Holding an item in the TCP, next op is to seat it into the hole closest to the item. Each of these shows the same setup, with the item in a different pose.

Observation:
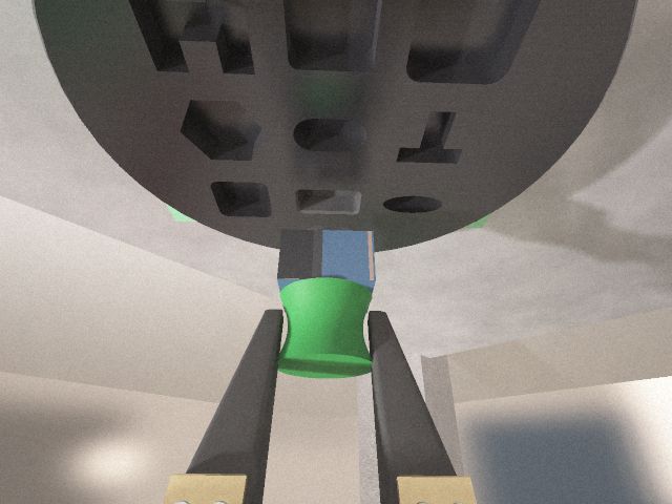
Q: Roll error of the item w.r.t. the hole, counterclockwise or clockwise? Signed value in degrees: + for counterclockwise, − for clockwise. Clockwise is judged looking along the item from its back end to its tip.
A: 0.0
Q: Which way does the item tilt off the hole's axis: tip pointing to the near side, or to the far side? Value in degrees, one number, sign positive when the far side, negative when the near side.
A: 0.0
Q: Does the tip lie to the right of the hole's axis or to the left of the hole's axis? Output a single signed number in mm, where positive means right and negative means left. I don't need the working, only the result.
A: 0.0
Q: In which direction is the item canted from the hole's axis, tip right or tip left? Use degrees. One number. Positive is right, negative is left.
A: 0.0
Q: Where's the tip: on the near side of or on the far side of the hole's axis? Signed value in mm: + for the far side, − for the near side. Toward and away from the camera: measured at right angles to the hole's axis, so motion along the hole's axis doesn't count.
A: 0.0
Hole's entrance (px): (328, 202)

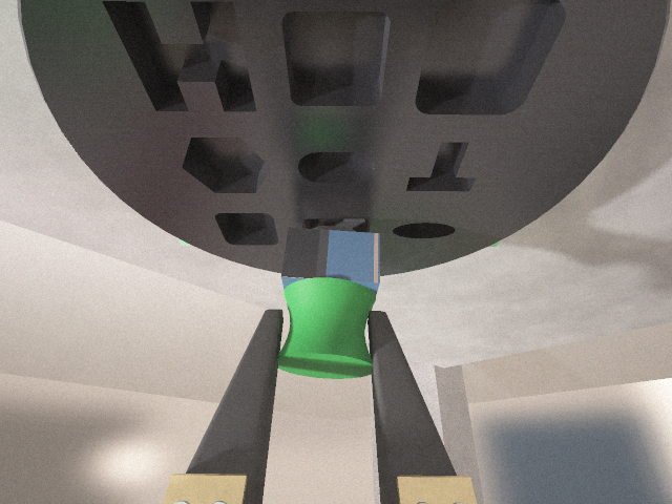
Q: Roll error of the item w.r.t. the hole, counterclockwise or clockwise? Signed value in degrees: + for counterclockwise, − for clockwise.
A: -1.8
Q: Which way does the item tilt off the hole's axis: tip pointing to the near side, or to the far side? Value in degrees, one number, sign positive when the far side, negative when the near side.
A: -0.1
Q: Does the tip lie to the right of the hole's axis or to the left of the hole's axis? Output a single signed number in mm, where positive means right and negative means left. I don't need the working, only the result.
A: -0.6
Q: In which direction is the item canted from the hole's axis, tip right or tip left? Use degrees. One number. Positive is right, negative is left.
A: 3.0
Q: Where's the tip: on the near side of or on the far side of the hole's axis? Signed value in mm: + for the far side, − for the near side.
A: -2.0
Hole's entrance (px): (336, 230)
